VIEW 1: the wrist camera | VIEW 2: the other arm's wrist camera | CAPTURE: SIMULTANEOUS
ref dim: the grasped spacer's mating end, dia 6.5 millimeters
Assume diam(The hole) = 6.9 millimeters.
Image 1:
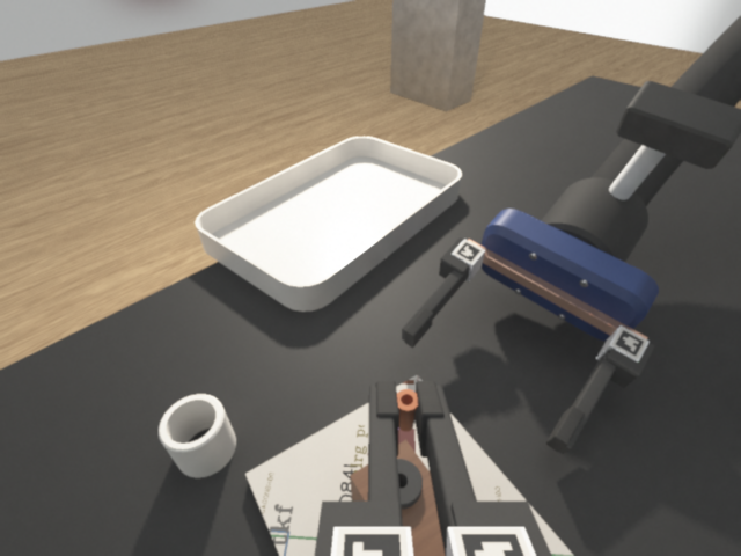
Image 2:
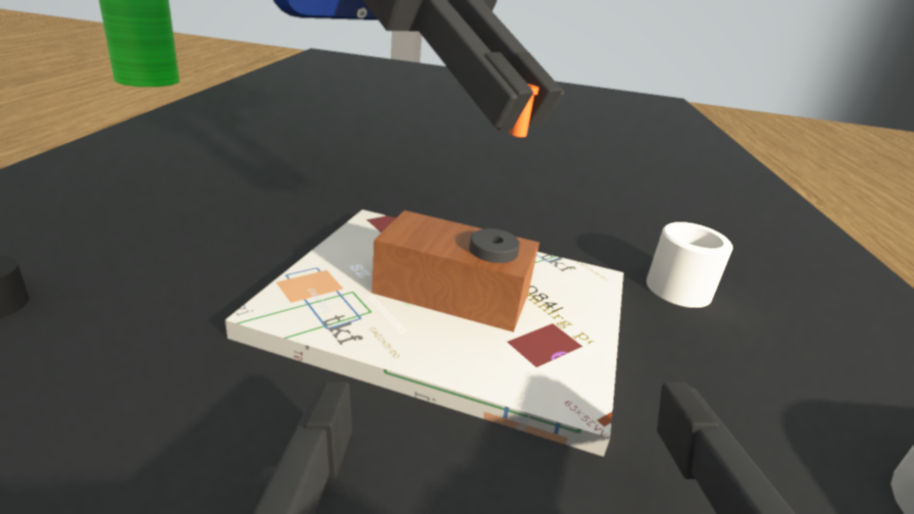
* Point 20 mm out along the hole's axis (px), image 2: (502, 194)
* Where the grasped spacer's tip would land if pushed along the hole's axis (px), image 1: (400, 474)
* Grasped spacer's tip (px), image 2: (517, 134)
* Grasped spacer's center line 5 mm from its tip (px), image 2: (519, 120)
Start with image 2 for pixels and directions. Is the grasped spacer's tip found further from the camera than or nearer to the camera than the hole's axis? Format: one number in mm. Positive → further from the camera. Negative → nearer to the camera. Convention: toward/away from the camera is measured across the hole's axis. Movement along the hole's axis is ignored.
-2.1
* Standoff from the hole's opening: 45.6 mm
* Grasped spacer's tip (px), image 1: (405, 423)
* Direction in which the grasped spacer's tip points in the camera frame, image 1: [0.03, 0.74, 0.67]
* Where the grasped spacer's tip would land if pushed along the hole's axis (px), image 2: (499, 242)
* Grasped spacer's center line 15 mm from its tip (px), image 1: (406, 403)
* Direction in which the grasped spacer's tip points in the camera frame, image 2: [-0.13, 0.88, 0.45]
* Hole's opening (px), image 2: (495, 239)
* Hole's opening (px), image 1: (400, 480)
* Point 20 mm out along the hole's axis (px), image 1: (402, 460)
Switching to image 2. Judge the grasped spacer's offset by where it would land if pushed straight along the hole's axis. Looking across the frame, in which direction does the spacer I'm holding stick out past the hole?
To the right.
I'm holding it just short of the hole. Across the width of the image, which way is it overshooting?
To the right.
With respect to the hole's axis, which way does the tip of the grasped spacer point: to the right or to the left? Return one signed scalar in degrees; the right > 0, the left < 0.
-0.8
